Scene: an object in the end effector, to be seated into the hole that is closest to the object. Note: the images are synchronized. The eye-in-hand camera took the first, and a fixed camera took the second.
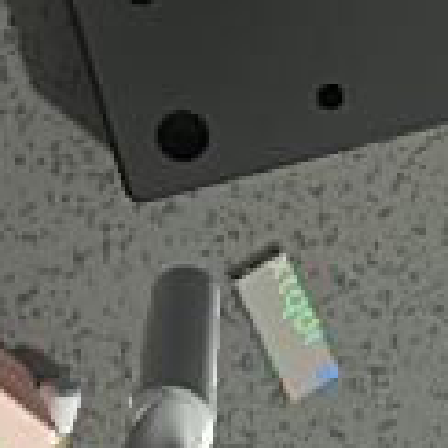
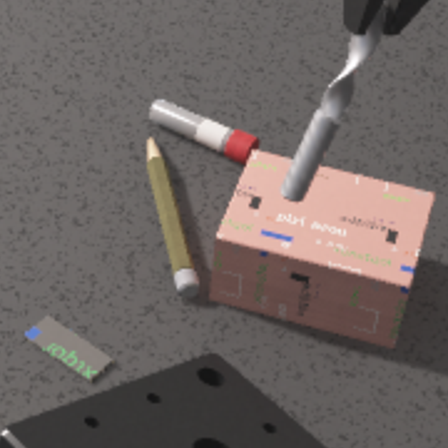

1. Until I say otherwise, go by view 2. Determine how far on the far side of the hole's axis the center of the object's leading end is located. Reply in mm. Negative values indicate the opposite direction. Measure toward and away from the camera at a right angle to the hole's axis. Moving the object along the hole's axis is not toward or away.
-1.0
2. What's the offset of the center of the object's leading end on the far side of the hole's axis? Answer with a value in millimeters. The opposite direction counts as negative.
-1.0
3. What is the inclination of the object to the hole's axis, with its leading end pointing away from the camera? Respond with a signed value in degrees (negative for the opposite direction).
-2.6
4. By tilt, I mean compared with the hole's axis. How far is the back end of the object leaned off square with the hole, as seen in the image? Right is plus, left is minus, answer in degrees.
2.4°
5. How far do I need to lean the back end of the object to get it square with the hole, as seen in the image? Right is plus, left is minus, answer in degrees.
-2.4°
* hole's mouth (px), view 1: (182, 136)
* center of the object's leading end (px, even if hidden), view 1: (185, 295)
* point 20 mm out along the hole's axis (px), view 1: (183, 165)
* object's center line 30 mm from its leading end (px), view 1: (169, 419)
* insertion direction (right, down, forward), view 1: [0.05, -0.21, 0.98]
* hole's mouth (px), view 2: (211, 377)
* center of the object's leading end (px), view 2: (290, 196)
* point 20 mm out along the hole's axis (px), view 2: (228, 335)
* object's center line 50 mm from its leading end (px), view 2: (353, 65)
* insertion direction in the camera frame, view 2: [-0.28, 0.79, 0.54]
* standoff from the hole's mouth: 81.3 mm
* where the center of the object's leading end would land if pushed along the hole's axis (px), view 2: (213, 379)
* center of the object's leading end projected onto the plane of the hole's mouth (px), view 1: (182, 128)
